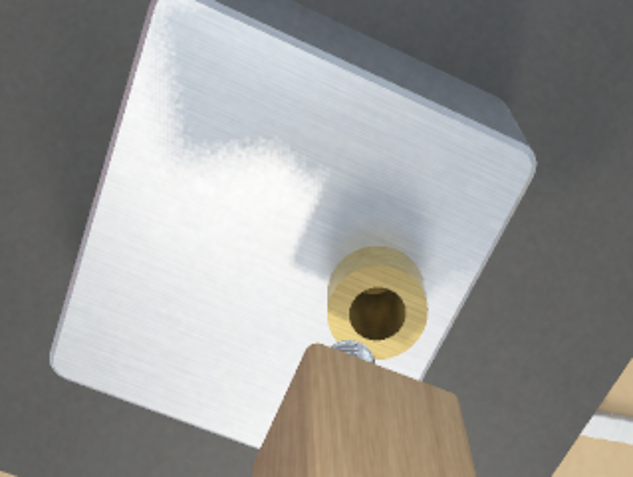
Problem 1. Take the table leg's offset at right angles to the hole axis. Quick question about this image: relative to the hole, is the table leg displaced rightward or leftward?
It's displaced leftward.

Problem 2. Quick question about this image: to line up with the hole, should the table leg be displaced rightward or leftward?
It should be displaced rightward.

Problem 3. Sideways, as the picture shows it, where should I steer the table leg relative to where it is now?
Further right

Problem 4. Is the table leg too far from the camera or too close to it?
Too close to the camera, by 3.8 mm.

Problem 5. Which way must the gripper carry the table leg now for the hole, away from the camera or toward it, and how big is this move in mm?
Away from the camera, 3.8 mm.

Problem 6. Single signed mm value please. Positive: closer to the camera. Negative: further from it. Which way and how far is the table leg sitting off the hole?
3.8
